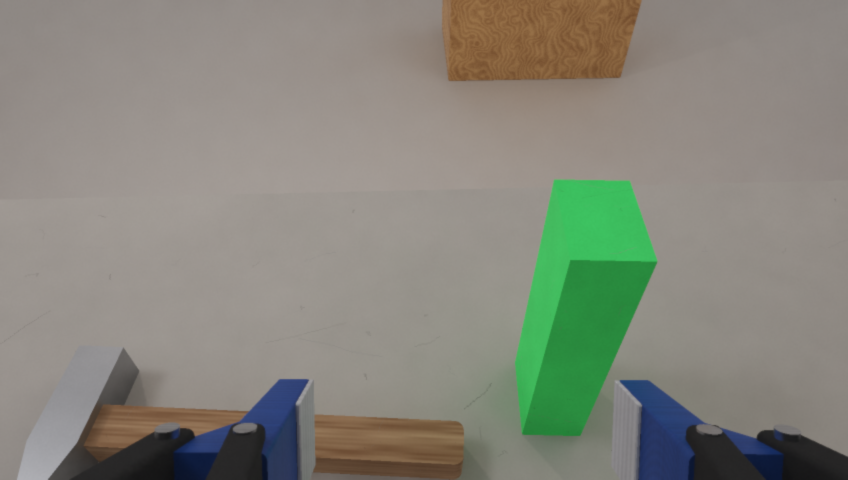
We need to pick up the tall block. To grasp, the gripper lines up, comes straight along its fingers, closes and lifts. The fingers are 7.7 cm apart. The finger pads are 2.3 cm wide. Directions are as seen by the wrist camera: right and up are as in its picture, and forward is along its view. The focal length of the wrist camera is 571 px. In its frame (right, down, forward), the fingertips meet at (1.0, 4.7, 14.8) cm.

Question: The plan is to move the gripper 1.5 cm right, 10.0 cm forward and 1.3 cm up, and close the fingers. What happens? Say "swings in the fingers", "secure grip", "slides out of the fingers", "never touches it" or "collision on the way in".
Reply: collision on the way in
